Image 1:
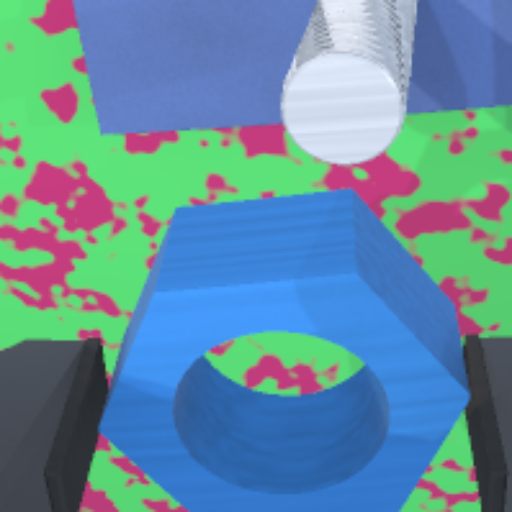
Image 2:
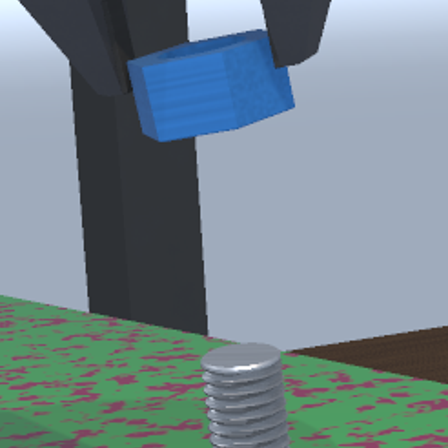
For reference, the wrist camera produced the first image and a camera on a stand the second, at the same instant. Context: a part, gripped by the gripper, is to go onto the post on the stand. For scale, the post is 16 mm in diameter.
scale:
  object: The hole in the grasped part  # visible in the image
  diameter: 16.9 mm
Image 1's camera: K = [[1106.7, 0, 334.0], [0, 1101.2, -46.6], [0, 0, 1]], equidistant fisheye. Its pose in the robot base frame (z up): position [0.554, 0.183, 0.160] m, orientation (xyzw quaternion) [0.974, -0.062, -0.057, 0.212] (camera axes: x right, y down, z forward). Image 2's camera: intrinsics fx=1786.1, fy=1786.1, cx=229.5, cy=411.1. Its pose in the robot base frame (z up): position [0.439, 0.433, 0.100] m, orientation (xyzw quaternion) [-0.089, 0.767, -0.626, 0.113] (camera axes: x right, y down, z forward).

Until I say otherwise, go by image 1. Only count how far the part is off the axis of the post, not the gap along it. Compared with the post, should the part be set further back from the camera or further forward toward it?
Further forward
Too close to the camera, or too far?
Too far.
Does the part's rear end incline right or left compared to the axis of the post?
right
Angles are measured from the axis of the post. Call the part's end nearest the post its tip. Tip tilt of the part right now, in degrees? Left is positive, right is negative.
+6.3°
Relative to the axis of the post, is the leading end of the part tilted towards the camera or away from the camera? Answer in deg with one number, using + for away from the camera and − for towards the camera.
+1.9
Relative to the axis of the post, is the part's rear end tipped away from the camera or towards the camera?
towards
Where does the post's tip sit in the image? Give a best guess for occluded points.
(341, 111)
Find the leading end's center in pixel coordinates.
(286, 321)
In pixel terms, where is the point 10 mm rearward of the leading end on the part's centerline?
(282, 390)
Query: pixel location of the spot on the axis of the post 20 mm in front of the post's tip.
(322, 185)
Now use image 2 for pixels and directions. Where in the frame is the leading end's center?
(218, 121)
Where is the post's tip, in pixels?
(240, 354)
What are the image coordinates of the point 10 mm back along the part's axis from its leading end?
(206, 67)
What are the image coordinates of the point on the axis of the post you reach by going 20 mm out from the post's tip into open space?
(229, 253)
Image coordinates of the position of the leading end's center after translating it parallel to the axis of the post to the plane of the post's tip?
(243, 353)
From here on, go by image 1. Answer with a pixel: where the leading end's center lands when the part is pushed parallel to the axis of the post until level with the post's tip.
(338, 117)
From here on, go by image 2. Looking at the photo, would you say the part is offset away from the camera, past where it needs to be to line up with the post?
Yes
